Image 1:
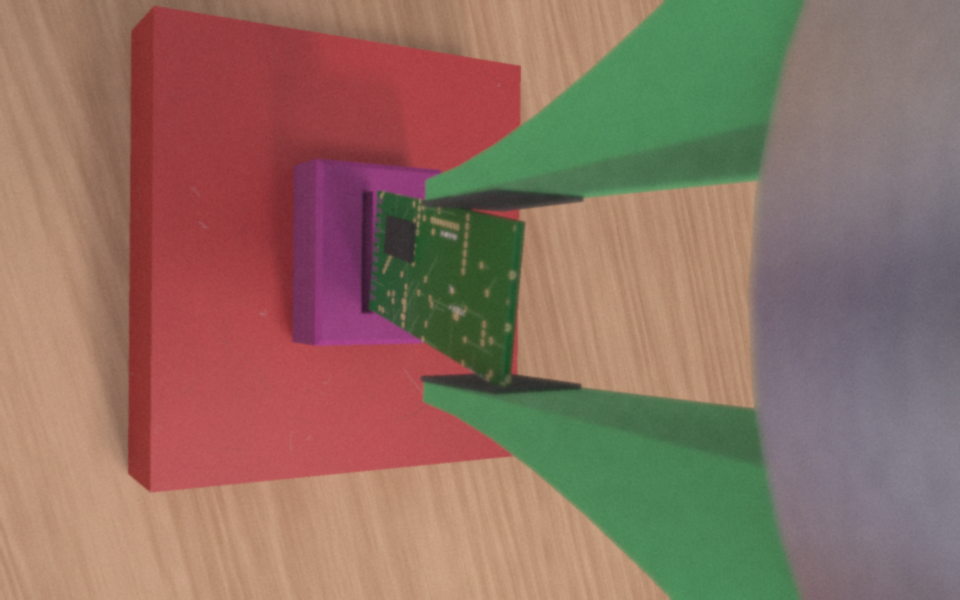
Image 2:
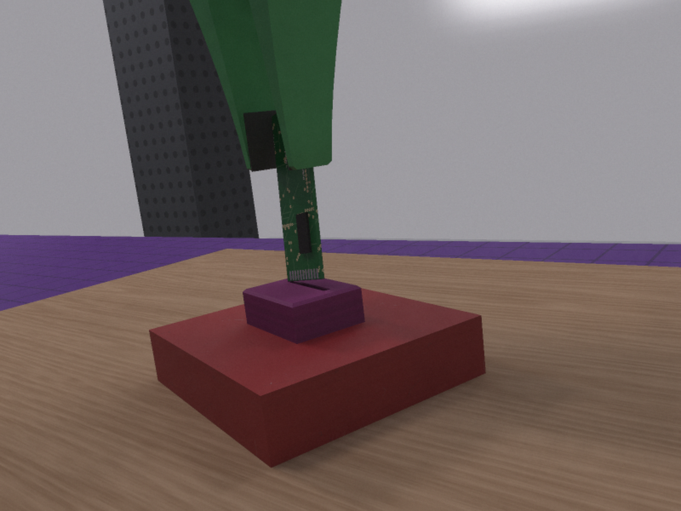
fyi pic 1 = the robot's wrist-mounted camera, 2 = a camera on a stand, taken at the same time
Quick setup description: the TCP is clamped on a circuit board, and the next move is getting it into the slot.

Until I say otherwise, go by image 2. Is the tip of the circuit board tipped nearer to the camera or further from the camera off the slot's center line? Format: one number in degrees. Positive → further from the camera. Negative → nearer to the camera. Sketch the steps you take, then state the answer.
If it were straight, the circuit board would be seen about 77° from end-on
It's seen about 89° from end-on
Its back end leans 89 - 77 = 12° further from the camera, so its tip points nearer to the camera
Final answer: -12
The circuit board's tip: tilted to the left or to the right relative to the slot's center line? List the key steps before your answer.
Tip at [305, 280]
30 mm back along its center line: [297, 200]
If it were straight, that would be at [295, 201]
The difference has a component of 2.3 px to the right
At about 2.7 px/mm, that's 2.3 / 2.7 = 0.9 mm
Its back end leans asin(0.9 / 30) = 2° that way, so its tip points to the left
Final answer: Left
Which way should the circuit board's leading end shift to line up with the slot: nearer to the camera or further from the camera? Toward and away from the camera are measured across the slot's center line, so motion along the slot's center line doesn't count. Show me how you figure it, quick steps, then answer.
Image 2: tip at [305, 280], slot at [308, 285]
Image 1: tip at [376, 250], slot at [367, 251]
Let g be the gap along the axis, d the offset away from image 2's camera, and s the offset to the right in image 2
s ≈ -0.8 mm
In image 2 it looks 2.0 mm out along the axis: 0.97 g + 0.23 d = 2.0
In image 1 it looks -0.1 mm across the axis (down is positive): 0.81 d - 0.58 s = -0.1
Solving: g = 2.2 mm, d = -0.7 mm
Final answer: Further
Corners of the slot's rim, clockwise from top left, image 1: [363, 189], [373, 190], [372, 312], [362, 312]
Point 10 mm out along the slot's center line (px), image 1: [388, 249]
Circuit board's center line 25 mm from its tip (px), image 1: [417, 267]
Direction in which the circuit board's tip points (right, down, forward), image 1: [-0.40, -0.17, 0.90]
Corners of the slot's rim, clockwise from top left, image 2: [288, 281], [293, 280], [329, 289], [323, 290]
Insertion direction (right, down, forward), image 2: [0.11, 0.98, 0.18]
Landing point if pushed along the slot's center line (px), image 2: [306, 285]
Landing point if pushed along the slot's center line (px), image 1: [372, 250]
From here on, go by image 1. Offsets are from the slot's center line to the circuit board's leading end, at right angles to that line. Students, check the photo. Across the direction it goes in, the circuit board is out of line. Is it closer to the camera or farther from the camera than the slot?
Farther
